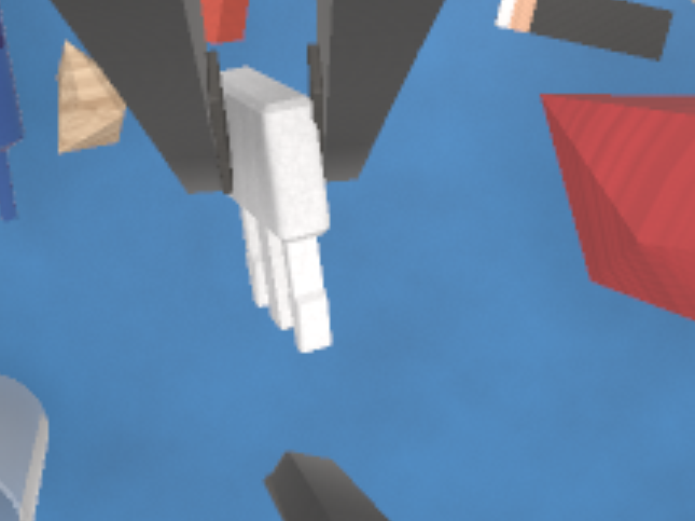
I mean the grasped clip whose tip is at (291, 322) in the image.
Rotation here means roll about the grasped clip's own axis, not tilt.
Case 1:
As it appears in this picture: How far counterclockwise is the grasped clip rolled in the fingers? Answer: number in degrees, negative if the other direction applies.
18
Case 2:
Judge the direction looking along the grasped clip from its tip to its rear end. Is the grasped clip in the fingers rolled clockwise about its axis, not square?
yes
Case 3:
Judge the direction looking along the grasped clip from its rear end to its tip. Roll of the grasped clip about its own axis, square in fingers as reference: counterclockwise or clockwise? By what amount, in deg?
counterclockwise, 18°
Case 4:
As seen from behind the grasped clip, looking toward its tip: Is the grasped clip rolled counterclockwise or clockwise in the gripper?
counterclockwise
